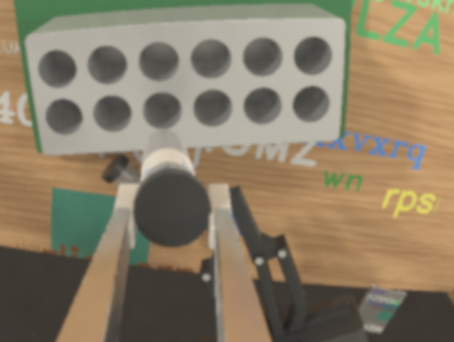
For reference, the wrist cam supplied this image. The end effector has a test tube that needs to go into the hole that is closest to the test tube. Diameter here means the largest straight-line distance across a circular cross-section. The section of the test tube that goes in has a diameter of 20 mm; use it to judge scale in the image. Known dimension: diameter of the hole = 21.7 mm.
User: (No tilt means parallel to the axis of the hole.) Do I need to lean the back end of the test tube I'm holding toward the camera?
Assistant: No.
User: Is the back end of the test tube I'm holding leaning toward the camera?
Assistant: Yes.
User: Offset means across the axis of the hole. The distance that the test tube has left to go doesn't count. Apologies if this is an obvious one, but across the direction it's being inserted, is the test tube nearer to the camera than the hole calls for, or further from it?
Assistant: further
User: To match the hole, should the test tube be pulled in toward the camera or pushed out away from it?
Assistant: Pulled in
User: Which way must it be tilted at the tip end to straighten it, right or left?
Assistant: right
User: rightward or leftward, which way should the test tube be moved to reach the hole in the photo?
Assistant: leftward
